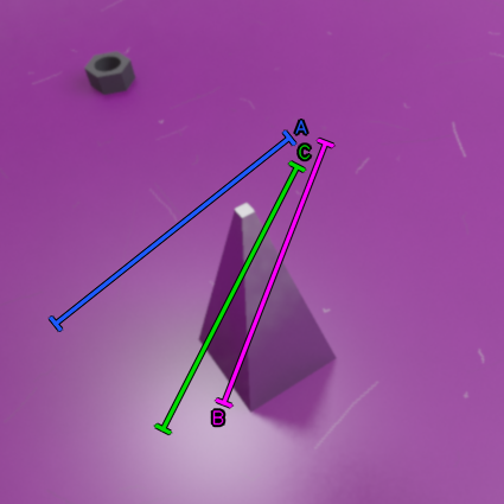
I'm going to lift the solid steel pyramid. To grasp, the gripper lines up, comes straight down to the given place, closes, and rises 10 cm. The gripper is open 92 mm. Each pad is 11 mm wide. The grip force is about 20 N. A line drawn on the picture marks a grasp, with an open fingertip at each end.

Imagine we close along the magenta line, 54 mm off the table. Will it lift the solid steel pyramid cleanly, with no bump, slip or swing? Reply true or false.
false
